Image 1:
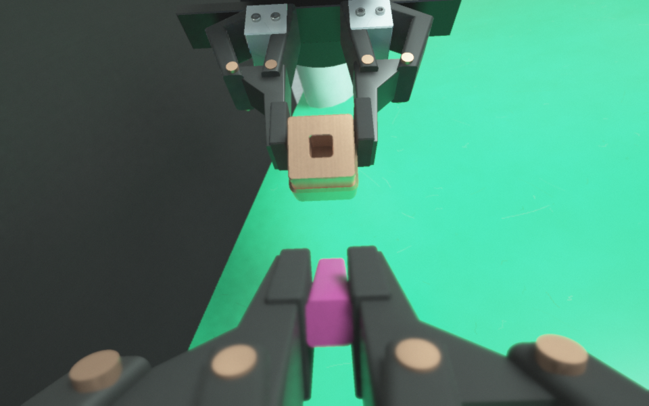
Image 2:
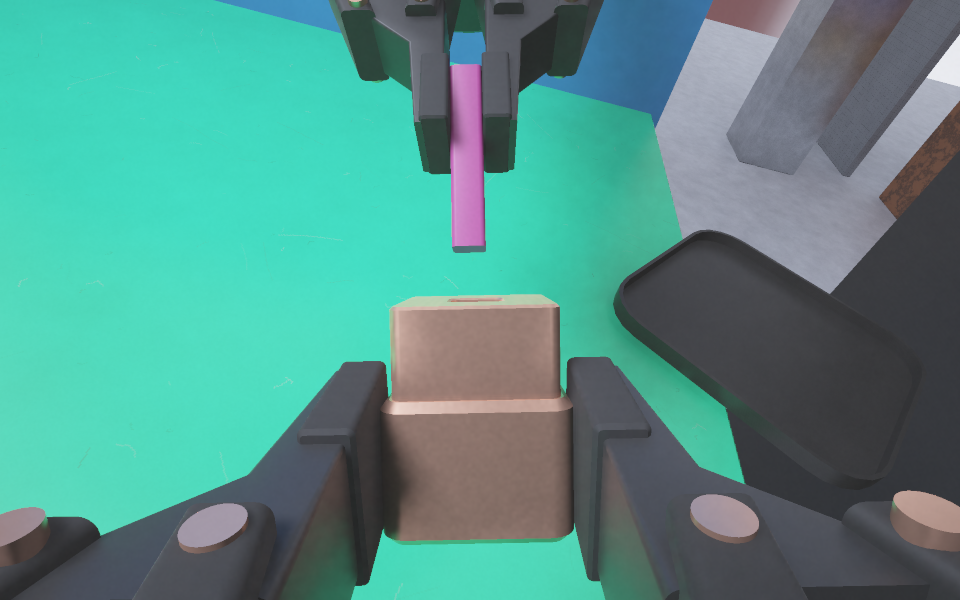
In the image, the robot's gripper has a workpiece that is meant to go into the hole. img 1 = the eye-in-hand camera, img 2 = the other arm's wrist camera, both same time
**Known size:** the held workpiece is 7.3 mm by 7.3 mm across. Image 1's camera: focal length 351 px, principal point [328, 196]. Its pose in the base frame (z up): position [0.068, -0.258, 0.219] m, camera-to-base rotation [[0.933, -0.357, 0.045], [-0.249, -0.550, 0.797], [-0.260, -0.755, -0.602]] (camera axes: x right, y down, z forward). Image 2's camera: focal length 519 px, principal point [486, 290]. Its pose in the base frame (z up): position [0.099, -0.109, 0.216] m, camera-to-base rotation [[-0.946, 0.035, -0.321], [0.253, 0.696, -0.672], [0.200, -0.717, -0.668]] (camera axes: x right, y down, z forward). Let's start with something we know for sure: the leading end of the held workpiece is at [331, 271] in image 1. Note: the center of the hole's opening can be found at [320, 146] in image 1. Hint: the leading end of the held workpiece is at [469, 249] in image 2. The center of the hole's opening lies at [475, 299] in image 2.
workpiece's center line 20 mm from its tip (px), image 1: [330, 289]
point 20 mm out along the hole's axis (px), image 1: [316, 120]
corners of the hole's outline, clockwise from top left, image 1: [308, 135], [332, 134], [333, 156], [309, 157]
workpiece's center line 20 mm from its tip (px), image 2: [467, 161]
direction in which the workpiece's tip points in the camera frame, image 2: [0.02, 0.99, -0.13]
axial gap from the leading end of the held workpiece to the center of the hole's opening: 8.4 mm
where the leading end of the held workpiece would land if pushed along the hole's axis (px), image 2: [470, 287]
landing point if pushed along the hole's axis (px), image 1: [332, 271]
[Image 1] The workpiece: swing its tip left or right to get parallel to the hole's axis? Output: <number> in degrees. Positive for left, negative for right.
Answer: -1
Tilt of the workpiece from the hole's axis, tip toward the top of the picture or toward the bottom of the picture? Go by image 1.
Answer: up
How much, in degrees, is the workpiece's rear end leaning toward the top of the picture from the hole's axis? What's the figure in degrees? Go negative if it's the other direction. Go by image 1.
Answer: -11
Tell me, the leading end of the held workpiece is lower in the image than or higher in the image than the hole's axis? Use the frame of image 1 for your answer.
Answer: lower
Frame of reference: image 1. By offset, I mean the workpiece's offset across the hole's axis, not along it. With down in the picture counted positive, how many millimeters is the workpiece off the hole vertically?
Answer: 39.3 mm
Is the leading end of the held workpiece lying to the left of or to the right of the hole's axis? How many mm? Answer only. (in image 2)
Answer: left, 1.0 mm
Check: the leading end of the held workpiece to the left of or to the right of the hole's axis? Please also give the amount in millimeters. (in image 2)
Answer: left, 1.0 mm
